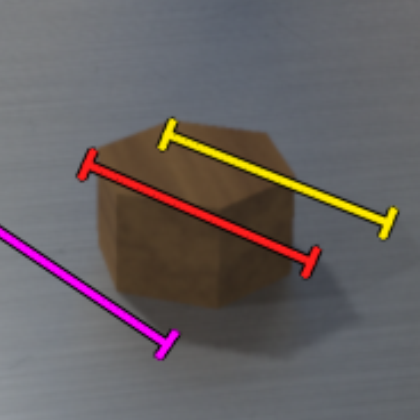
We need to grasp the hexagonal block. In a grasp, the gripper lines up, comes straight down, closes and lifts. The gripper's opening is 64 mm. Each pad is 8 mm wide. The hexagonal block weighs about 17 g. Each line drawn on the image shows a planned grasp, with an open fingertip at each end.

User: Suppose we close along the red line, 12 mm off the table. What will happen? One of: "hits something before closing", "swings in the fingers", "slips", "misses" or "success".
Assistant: success
